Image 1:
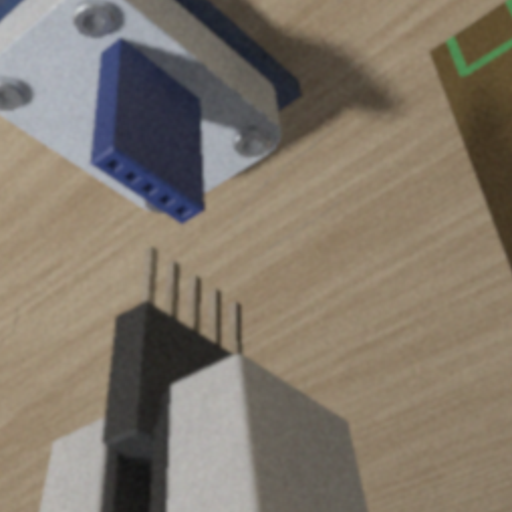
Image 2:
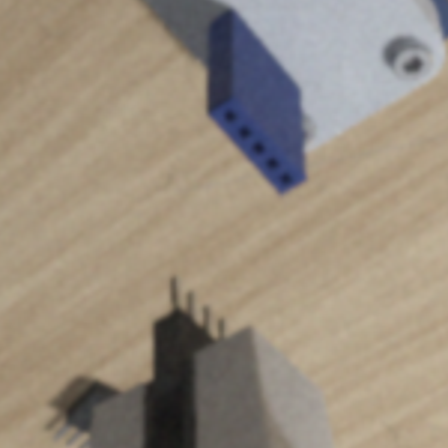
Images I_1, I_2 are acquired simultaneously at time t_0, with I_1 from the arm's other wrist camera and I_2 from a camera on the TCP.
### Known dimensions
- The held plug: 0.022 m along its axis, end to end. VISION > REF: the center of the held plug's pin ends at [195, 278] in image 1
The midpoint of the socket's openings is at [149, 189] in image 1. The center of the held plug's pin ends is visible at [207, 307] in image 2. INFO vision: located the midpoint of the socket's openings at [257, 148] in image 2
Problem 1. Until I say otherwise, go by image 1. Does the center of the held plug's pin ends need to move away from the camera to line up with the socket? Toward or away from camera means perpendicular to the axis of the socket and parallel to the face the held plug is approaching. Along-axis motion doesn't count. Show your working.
Image 1: leading end at [195, 278], socket at [149, 189]
Image 2: leading end at [207, 307], socket at [257, 148]
Let g be the gap along the axis, d the offset away from image 1's camera, and s the offset to the right in image 1
s ≈ 5.8 mm
In image 1 it looks 10.0 mm out along the axis: 0.75 g + 0.66 d - 0.02 s = 10.0
In image 2 it looks 21.7 mm out along the axis: 0.59 g - 0.8 d - 0.13 s = 21.7
Solving: g = 23.2 mm, d = -11.0 mm
Answer: Yes
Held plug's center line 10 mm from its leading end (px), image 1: [192, 356]
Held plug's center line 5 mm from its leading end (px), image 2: [208, 332]
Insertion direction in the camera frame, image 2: [0.02, -0.72, 0.70]
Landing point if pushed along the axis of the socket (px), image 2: [209, 203]
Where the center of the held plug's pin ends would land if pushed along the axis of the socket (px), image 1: [191, 135]
